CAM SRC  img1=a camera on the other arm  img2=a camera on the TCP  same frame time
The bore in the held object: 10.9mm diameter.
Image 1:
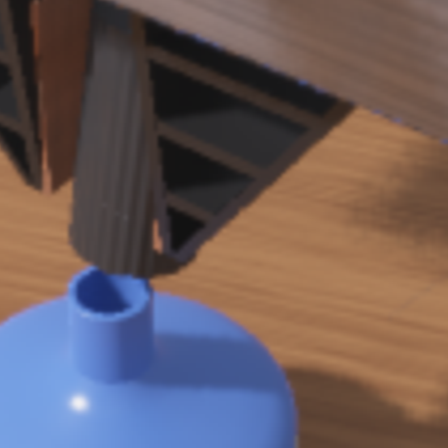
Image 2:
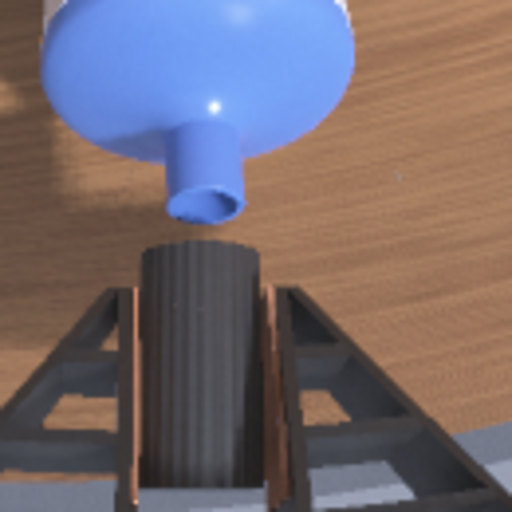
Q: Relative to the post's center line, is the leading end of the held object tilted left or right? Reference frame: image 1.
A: Left
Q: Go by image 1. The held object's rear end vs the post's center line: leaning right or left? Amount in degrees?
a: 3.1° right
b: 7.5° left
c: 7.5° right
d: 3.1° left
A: c
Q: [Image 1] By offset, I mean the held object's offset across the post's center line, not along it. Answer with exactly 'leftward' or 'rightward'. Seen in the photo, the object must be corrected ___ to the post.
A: leftward
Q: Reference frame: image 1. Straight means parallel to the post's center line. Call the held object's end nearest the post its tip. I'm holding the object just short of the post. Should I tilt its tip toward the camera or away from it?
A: Away from the camera.
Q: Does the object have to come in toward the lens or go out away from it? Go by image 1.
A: in
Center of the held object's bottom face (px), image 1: x=133, y=241
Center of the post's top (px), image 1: x=109, y=290
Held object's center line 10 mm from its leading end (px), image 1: x=142, y=171
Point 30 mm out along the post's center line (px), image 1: x=100, y=91
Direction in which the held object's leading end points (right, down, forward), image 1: [-0.13, 0.85, 0.50]
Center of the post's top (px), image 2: x=206, y=207
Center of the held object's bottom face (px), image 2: x=199, y=256
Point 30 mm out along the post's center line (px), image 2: x=216, y=422
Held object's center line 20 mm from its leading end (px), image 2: x=199, y=403
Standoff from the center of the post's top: 5.5 mm
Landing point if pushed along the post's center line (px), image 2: x=198, y=221
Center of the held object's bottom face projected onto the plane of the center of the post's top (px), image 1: x=135, y=275
